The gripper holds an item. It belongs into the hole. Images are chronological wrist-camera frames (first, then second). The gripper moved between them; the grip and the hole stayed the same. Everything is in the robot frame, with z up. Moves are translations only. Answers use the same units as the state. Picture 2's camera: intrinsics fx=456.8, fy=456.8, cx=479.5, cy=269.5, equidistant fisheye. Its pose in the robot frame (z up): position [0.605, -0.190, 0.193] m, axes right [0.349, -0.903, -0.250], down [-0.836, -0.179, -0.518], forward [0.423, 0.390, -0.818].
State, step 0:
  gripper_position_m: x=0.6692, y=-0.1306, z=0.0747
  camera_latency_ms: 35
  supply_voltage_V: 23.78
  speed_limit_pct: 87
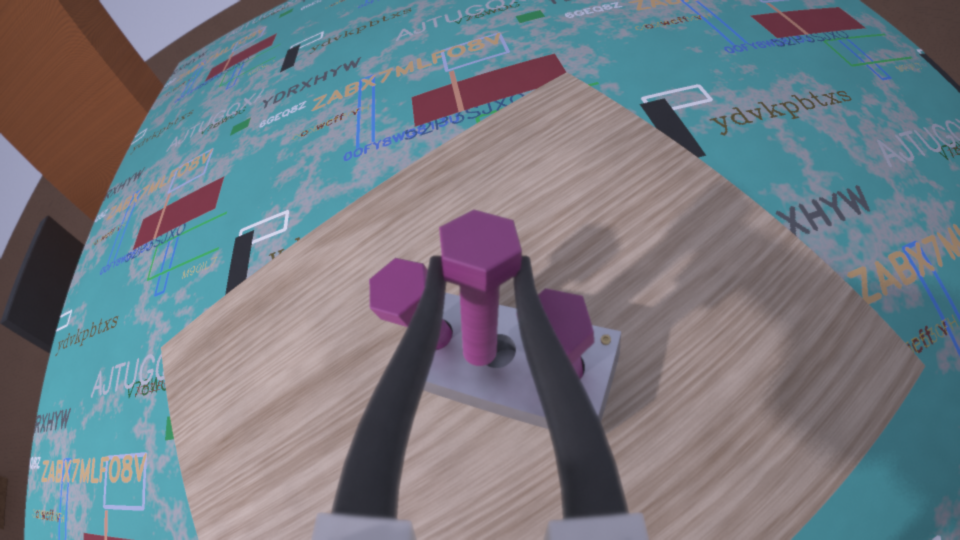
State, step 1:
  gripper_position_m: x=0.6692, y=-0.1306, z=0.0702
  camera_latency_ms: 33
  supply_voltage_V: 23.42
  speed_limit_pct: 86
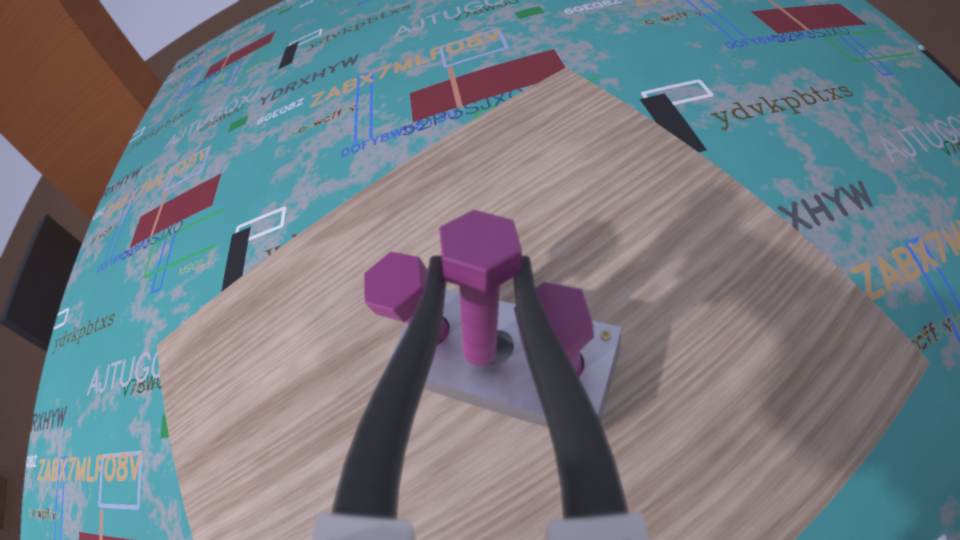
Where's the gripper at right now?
x=0.6692, y=-0.1306, z=0.0702
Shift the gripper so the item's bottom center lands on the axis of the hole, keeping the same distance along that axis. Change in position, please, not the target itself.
x=0.0066, y=-0.0025, z=0.0000
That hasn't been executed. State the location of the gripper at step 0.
x=0.6692, y=-0.1306, z=0.0747
